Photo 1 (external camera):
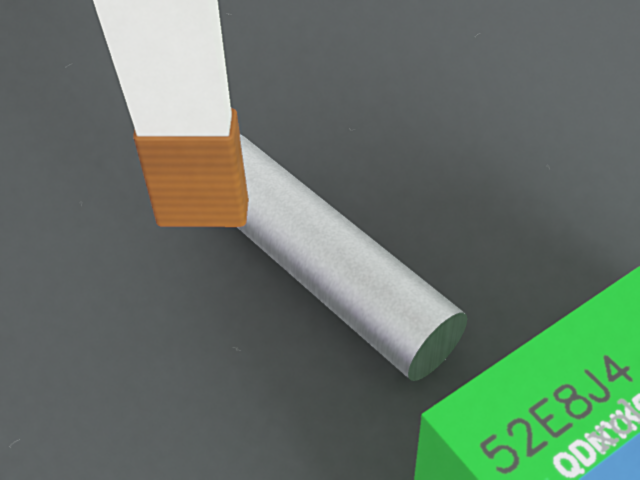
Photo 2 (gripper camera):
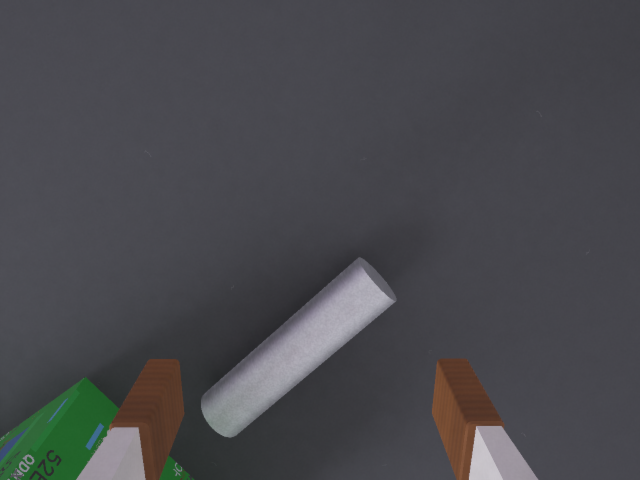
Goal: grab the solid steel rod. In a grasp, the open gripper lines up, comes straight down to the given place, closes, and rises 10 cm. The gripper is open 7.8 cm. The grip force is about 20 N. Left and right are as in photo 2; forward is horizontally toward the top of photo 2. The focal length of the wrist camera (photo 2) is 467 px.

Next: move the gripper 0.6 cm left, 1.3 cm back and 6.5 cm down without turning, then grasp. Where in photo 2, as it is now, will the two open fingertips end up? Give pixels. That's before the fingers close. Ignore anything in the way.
(210, 322) and (383, 322)

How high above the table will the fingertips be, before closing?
0.9 cm

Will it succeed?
Yes

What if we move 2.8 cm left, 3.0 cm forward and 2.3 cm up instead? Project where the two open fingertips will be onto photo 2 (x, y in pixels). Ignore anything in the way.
(27, 341) and (352, 340)

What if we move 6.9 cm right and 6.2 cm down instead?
(378, 298) and (555, 299)
